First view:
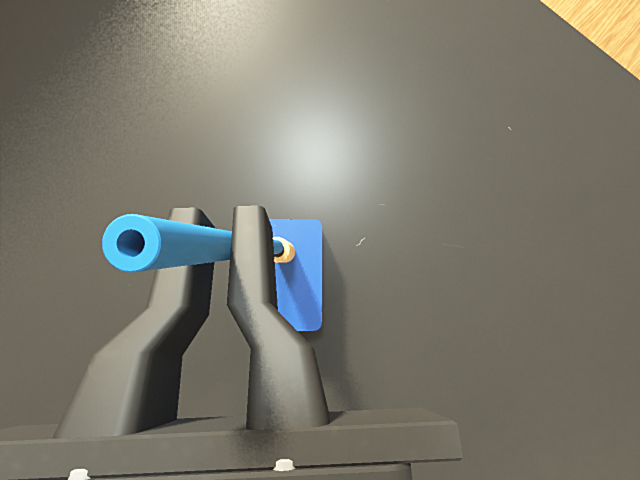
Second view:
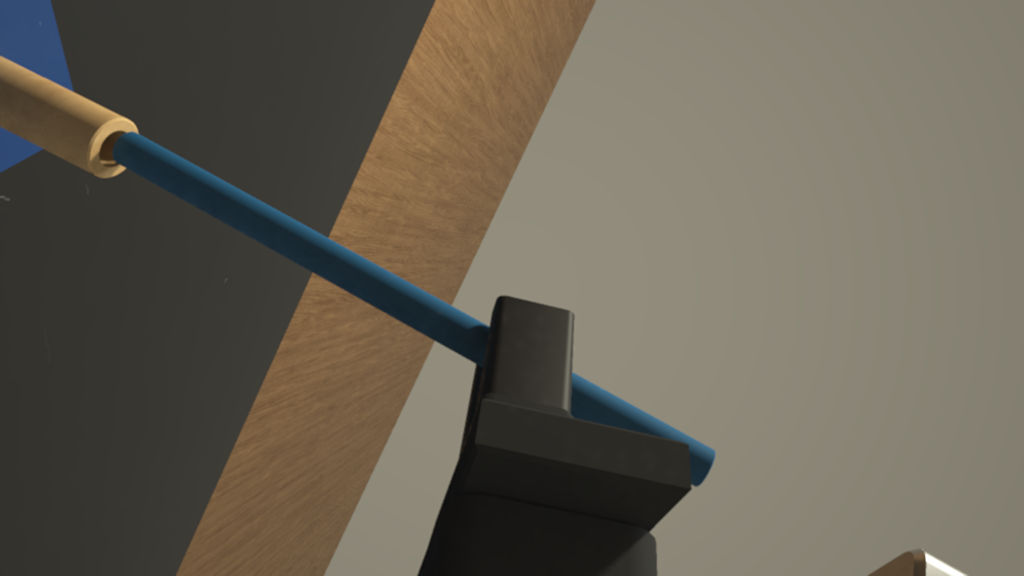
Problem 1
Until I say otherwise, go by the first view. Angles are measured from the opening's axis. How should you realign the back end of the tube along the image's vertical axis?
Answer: Tilt it up
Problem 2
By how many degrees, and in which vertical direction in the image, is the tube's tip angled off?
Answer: 3° up
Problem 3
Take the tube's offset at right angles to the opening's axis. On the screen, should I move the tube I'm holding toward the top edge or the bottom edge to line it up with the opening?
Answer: bottom
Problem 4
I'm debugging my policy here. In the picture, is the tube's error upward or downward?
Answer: Upward
